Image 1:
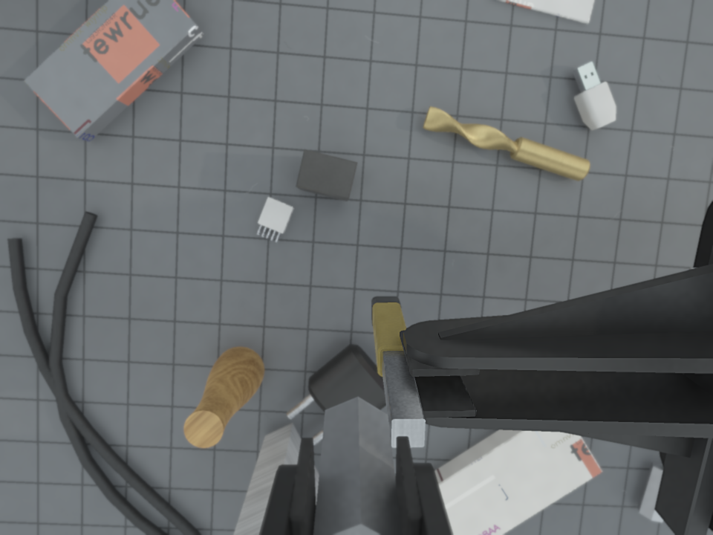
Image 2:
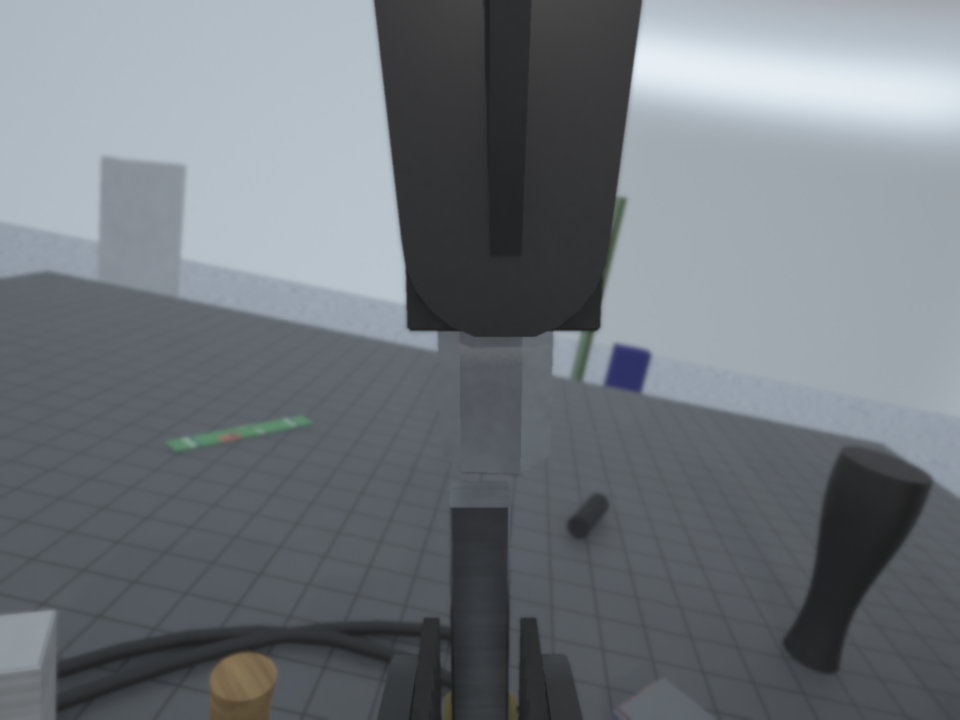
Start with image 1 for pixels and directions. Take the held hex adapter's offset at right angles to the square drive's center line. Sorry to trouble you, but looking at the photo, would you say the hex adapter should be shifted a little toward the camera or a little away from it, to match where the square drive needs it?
away

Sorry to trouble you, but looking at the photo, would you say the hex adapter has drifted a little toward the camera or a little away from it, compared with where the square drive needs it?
toward

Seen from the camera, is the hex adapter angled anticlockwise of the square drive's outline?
No

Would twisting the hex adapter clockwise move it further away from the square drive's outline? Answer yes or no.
Yes

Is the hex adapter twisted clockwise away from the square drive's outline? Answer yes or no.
Yes

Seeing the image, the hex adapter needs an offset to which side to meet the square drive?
The right
